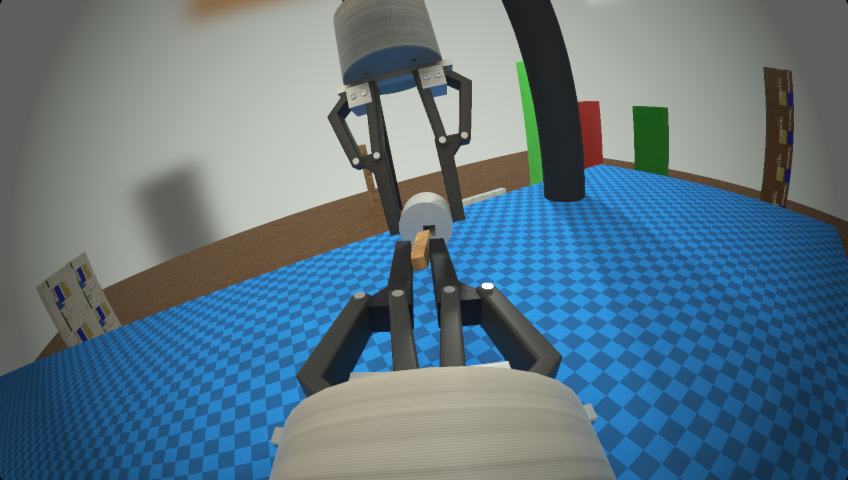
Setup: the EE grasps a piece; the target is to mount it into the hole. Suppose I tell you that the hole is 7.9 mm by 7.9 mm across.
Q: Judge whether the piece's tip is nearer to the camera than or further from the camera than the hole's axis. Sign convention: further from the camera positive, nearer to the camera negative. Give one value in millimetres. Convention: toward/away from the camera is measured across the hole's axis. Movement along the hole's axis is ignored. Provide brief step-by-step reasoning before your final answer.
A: Tip at (425, 236), hole at (429, 230)
Gap along the axis ≈ 11.0 mm
Pushed straight in, it lands at (426, 229)
Its miss has a component of 1.2 px nearer to the camera
Scale that way ≈ 1.41 px/mm
Offset = 1.2 / 1.41 = 0.9 mm
Final answer: -0.9
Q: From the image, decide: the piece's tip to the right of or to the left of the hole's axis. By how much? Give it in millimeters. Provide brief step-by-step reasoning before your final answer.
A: Tip at (425, 236), hole at (429, 230)
Gap along the axis ≈ 11.0 mm
Pushed straight in, it lands at (426, 229)
Its miss has a component of 3.4 px to the left
Scale that way ≈ 1.54 px/mm
Offset = 3.4 / 1.54 = 2.2 mm
Final answer: Left, 2.2 mm
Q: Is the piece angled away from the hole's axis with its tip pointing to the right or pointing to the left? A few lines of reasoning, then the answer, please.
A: Tip at (425, 236)
30 mm back along its center line: (420, 255)
If it were straight, that would be at (422, 260)
The difference has a component of 2.4 px to the left
At about 1.9 px/mm, that's 2.4 / 1.9 = 1.3 mm
Its rear end leans asin(1.3 / 30) = 2° that way, so its tip points to the right
Final answer: Right
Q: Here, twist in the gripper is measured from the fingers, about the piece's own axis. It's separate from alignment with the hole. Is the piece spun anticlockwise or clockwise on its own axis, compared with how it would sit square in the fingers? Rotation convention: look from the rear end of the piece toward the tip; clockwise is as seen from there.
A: Anticlockwise
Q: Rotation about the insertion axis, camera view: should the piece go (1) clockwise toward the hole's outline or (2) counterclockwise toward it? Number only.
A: 1
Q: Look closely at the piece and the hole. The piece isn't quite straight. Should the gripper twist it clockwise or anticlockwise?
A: clockwise
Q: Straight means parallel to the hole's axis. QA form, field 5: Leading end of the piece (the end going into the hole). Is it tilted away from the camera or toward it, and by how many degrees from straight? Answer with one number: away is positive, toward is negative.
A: 5°
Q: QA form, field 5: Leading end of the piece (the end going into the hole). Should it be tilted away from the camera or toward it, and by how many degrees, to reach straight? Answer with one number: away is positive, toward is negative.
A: -5°
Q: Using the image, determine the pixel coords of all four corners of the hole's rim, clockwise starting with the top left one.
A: (422, 225), (435, 225), (435, 236), (423, 236)
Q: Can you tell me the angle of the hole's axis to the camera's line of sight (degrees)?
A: 24 deg
